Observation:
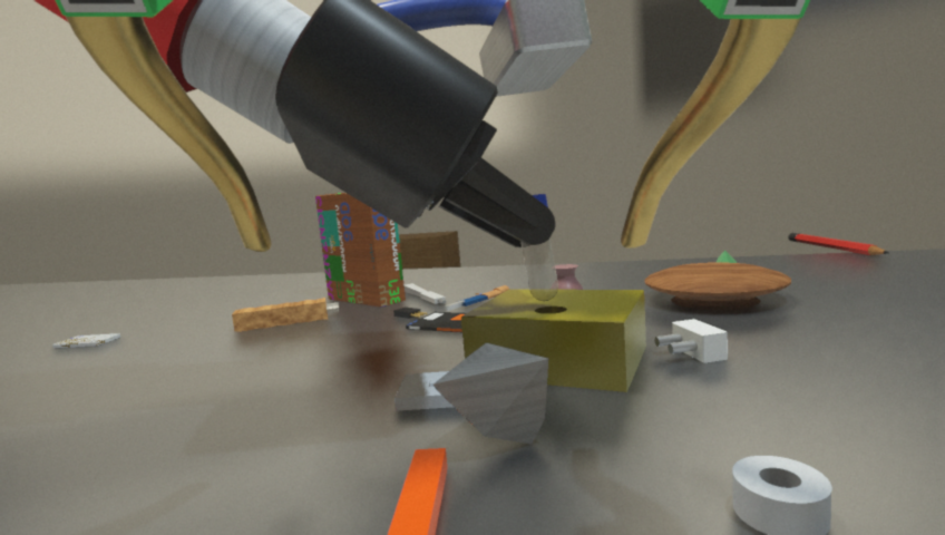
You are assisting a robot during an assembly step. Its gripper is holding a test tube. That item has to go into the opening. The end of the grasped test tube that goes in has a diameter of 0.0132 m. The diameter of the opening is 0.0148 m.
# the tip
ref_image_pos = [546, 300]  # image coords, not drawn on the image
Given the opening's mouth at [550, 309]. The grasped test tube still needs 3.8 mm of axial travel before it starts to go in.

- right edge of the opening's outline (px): [567, 309]
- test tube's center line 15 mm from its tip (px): [540, 268]
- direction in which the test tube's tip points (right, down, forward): [0.18, 0.98, 0.01]
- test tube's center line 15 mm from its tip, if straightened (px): [544, 268]
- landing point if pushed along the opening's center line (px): [546, 308]

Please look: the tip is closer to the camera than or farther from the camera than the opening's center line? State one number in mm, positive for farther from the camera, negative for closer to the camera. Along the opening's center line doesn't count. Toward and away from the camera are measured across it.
2.7

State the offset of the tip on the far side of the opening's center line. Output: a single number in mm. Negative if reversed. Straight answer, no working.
2.7

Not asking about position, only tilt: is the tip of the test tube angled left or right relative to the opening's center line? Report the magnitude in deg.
6 degrees right

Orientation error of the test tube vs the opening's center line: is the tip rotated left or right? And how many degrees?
6 degrees right

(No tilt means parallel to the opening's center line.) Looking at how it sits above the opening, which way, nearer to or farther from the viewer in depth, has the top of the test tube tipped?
Away from the viewer

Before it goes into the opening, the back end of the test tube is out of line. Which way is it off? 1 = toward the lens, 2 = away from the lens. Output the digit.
2
